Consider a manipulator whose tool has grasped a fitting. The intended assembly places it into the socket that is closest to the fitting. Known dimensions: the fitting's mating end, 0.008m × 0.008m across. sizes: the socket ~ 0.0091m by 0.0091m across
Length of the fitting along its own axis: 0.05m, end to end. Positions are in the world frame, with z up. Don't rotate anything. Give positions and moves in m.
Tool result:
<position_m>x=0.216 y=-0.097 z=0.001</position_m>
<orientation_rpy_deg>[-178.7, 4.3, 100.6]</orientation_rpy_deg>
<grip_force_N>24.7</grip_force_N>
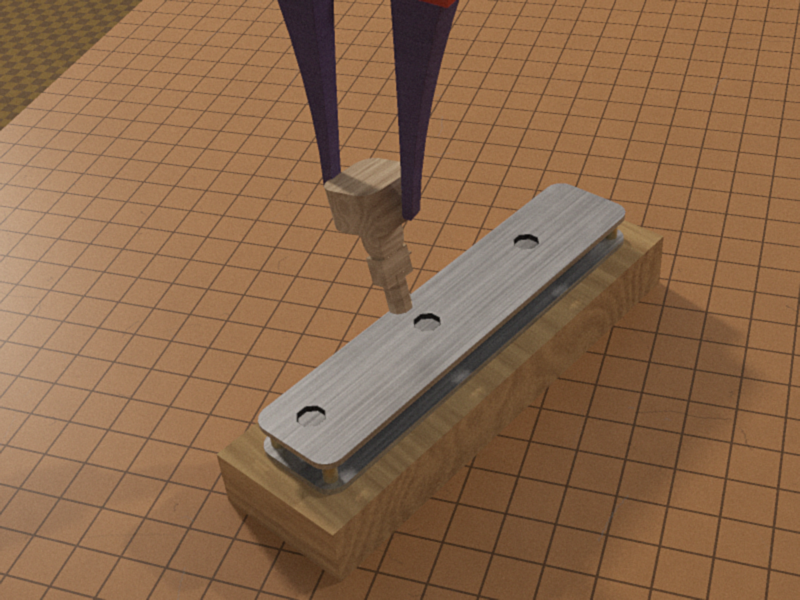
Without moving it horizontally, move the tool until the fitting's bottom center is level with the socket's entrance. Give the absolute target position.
x=0.216 y=-0.097 z=-0.014
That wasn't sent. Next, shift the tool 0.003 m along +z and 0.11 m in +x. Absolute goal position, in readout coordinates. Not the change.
x=0.326 y=-0.097 z=0.004
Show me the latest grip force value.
24.7 N
